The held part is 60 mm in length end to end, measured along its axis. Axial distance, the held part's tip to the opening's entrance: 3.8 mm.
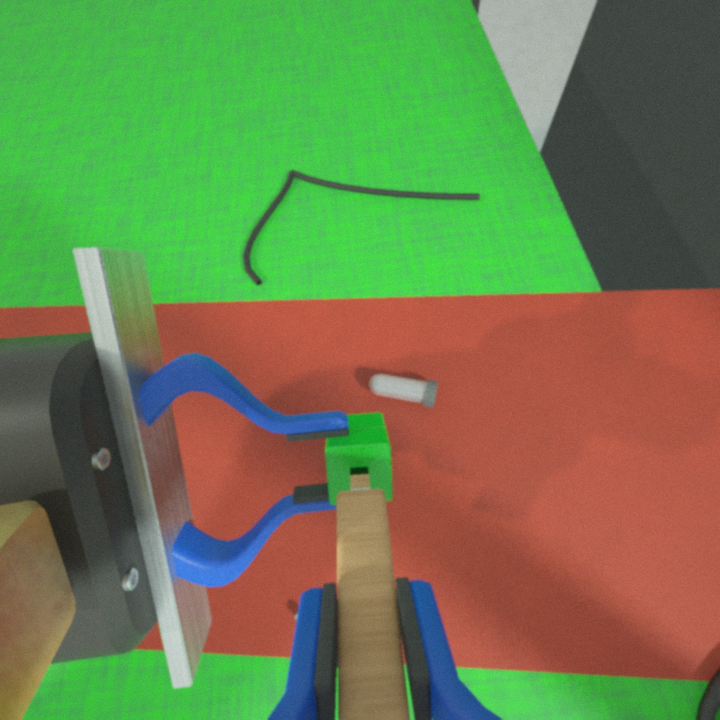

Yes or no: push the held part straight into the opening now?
Yes. It's lined up and straight, so slide it straight in.
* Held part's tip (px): (360, 482)
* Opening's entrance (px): (359, 475)
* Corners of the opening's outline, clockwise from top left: (349, 467), (368, 466), (369, 483), (350, 484)
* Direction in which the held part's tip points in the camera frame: [-0.03, -0.23, 0.97]
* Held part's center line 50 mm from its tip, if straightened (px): (372, 671)
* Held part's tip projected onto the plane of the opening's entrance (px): (359, 475)
